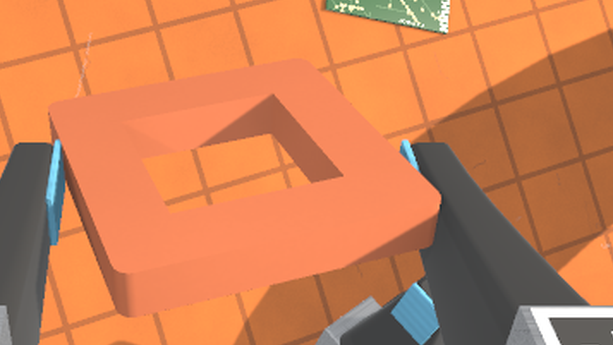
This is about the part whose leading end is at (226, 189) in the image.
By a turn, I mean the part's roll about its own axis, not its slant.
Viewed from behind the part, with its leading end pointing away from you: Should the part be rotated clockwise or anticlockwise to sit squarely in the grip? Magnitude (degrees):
17° clockwise
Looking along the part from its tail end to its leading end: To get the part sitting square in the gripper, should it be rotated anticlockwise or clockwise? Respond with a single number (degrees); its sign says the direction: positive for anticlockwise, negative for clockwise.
-17
